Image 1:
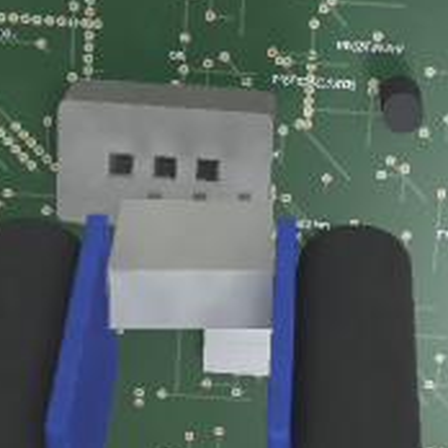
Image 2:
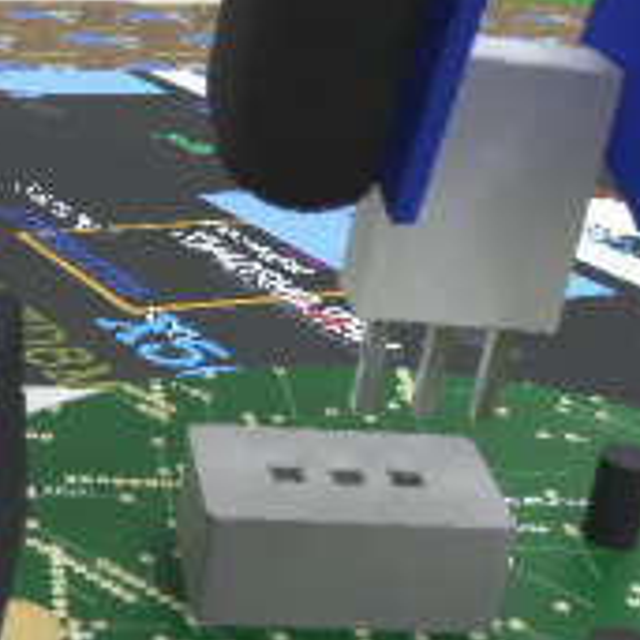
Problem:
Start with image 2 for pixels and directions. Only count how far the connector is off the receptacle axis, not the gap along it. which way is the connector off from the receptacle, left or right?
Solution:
right
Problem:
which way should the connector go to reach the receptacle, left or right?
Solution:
left
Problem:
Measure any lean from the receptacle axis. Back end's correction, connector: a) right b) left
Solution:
b
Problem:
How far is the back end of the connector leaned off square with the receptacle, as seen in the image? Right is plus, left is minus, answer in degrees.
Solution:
3°
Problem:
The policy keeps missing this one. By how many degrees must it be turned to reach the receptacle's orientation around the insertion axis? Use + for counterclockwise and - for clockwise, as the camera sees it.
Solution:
-3°
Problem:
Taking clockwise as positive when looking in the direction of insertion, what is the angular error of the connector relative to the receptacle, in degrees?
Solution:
-3°
